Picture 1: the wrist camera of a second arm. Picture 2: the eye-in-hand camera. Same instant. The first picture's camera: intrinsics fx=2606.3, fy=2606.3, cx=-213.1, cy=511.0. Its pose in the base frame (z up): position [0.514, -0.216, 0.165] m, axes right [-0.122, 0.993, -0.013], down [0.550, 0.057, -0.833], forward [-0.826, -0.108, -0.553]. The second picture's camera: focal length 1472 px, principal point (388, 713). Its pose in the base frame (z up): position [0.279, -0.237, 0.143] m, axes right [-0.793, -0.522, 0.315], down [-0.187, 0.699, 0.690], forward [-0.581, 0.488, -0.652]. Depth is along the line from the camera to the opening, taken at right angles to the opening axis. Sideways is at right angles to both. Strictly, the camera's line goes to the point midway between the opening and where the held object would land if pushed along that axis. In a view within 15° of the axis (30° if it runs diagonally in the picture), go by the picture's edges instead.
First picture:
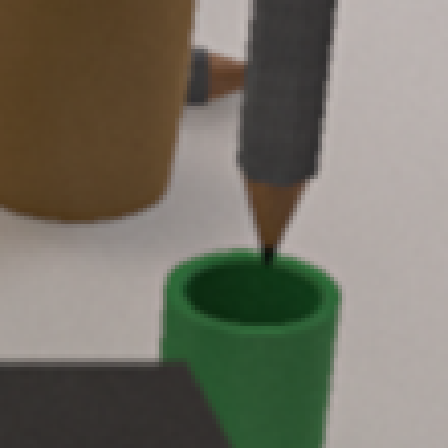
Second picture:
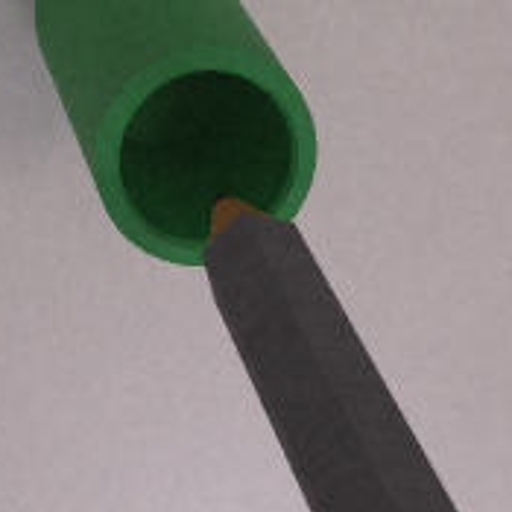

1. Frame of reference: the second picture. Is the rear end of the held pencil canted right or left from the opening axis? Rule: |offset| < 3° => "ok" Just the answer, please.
ok

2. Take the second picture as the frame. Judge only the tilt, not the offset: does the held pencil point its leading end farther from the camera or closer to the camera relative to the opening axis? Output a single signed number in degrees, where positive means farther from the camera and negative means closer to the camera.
0
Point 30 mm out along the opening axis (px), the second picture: (291, 320)
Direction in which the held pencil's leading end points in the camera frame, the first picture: [0.01, 0.83, 0.56]
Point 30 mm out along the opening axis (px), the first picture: (273, 69)
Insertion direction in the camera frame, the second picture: [-0.31, -0.69, 0.65]

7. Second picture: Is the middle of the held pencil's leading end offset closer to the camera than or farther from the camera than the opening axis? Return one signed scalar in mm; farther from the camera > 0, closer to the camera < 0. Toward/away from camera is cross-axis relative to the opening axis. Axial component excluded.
2.1

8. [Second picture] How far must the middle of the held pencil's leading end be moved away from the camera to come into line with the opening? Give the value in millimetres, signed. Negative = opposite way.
-2.1
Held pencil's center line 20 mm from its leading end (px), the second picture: (273, 300)
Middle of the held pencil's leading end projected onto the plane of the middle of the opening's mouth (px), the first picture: (264, 285)
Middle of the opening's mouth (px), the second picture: (208, 162)
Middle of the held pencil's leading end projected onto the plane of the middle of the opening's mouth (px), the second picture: (213, 182)
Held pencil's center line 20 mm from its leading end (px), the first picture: (282, 118)
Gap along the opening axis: 3.1 mm
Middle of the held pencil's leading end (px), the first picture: (267, 263)
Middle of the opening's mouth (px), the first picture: (252, 290)
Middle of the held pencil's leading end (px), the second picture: (220, 196)
